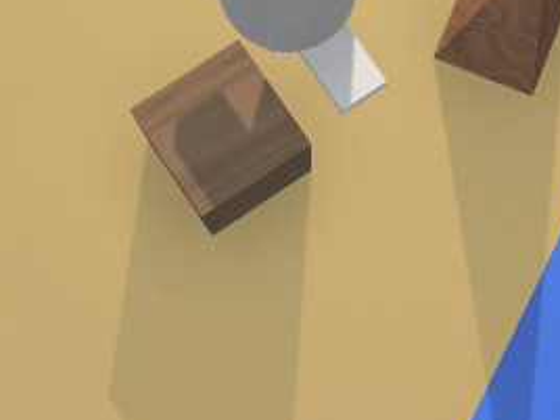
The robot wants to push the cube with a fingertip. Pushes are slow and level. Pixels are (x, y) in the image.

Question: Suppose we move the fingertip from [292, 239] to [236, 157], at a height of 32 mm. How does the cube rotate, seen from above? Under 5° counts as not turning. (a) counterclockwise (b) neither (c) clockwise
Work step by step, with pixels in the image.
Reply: In the image, it goes mostly up.
The center of mass is at [225, 141].
The push's line passes through the center of mass.
Pushing up, through the center of mass, slides it with almost no turn.
Answer: b
